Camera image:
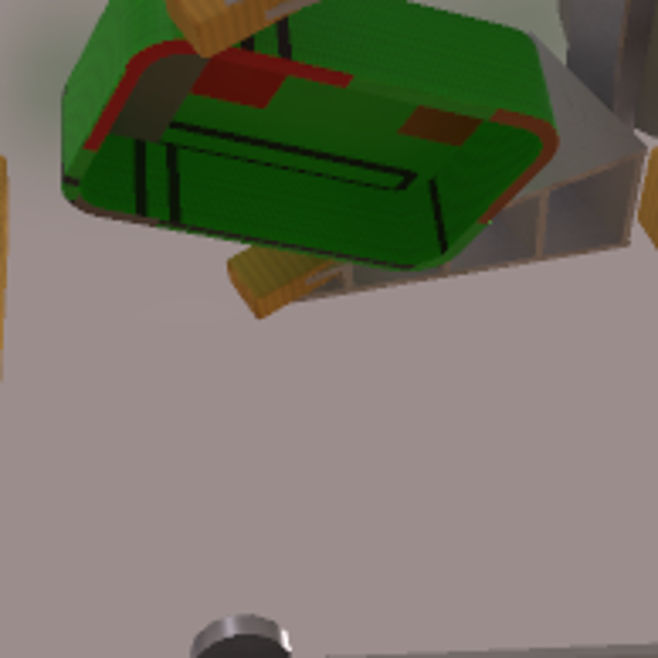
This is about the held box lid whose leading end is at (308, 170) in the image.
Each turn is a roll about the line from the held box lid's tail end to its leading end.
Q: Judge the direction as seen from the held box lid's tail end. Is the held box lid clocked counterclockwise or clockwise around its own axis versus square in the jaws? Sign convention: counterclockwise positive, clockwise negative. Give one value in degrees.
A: +29.9

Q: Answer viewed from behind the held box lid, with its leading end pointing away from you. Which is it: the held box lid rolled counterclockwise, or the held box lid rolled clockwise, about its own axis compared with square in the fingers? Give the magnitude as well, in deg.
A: Counterclockwise, 29.9°

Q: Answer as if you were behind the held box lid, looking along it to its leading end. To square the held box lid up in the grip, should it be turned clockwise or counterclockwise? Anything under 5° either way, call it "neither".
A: Clockwise

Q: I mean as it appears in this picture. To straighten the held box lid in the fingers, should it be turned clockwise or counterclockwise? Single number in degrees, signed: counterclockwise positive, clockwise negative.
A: +29.9
